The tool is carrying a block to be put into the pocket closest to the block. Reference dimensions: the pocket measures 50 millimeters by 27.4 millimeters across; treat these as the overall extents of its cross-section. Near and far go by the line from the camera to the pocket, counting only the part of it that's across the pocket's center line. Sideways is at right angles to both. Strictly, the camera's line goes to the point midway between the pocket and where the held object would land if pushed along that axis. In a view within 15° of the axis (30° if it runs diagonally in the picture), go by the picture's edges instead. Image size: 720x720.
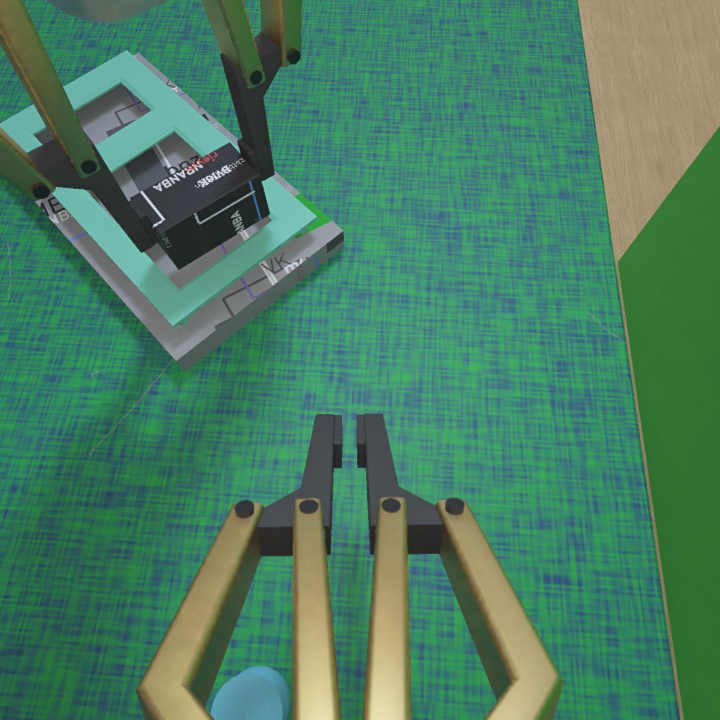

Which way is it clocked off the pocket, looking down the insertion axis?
Clockwise

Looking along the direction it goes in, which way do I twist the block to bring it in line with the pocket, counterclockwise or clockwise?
Twist it 5.2° counterclockwise.

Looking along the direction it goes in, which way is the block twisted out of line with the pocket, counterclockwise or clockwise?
It's twisted 5.2° clockwise out of line.

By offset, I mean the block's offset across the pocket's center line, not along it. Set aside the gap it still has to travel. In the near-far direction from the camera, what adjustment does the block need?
Move it farther from the camera.

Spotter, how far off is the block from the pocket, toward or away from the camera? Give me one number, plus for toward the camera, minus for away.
+4.0 mm

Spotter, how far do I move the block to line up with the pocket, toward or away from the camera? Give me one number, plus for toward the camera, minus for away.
-4.0 mm

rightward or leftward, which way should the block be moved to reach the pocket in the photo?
leftward

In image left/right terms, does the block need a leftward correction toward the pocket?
Yes

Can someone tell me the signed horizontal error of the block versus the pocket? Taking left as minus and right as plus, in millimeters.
+3.2 mm
